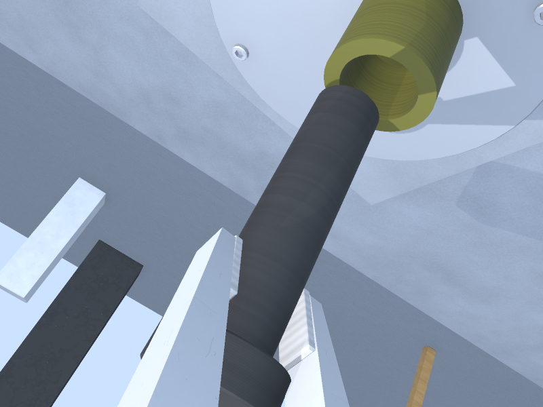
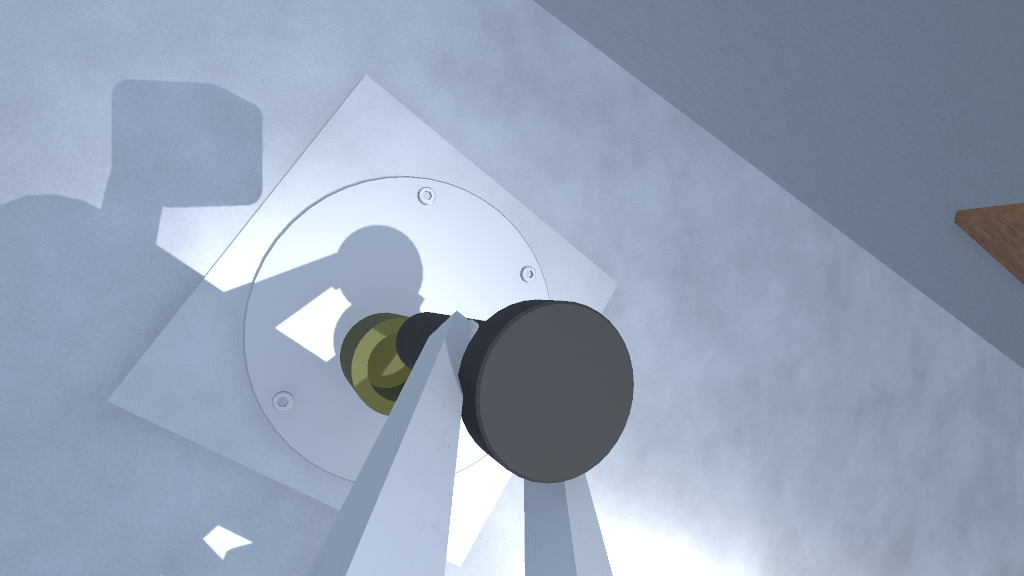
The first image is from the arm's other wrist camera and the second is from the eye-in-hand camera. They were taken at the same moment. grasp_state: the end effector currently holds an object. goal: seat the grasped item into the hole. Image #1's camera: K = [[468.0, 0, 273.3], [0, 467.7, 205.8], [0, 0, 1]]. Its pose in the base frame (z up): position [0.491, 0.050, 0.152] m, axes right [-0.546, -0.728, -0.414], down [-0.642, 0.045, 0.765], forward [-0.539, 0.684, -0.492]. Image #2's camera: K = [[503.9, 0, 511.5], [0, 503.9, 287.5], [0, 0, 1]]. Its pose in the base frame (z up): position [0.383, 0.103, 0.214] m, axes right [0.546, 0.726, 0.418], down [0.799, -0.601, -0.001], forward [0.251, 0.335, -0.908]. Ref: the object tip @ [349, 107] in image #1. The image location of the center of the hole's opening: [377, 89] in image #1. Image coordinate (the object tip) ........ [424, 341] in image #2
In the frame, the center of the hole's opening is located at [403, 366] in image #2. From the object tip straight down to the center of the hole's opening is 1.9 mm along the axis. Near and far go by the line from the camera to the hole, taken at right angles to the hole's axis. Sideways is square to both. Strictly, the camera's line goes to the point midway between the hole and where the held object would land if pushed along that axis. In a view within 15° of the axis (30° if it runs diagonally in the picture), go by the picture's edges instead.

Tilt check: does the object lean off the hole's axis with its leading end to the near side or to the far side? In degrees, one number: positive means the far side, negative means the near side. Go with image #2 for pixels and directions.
0
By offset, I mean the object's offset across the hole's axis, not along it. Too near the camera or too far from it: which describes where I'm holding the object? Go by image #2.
Too far from it.
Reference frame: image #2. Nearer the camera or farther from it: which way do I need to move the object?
Nearer the camera.
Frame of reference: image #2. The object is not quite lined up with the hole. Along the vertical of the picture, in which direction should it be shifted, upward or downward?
Downward
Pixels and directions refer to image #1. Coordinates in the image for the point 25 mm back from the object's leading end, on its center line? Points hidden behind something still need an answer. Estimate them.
[318, 168]
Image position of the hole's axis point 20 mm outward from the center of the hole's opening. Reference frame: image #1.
[354, 138]
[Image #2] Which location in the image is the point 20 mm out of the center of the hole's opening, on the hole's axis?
[418, 376]
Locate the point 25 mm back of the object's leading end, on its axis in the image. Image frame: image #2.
[447, 350]
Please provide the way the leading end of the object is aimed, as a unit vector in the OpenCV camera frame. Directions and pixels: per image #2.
[-0.42, 0.00, 0.91]
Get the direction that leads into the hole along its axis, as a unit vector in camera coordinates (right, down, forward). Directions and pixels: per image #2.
[-0.42, 0.00, 0.91]
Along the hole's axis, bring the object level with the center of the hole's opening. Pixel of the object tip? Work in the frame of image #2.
[423, 340]
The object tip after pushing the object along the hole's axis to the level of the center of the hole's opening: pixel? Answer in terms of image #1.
[351, 103]
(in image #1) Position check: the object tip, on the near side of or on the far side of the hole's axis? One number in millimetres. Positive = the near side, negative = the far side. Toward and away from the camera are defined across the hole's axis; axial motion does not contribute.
-9.2
